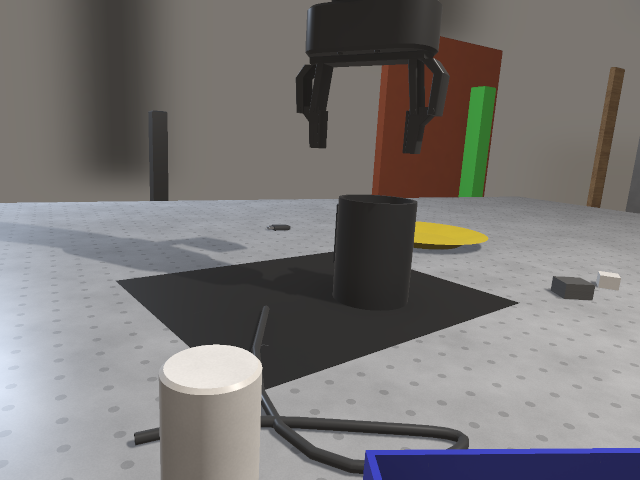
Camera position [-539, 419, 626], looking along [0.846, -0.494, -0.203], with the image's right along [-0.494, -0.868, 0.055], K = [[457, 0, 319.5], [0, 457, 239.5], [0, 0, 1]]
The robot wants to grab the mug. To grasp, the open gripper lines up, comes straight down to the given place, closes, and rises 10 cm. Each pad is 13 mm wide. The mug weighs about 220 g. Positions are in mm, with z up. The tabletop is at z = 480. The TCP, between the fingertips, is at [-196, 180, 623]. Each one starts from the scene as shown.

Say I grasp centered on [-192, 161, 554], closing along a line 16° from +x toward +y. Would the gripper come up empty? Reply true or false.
false

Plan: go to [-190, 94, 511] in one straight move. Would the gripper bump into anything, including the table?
Yes

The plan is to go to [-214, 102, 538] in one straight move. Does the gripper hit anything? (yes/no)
yes

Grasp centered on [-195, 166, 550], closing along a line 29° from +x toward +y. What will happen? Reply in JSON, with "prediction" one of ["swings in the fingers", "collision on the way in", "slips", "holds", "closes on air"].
{"prediction": "holds"}
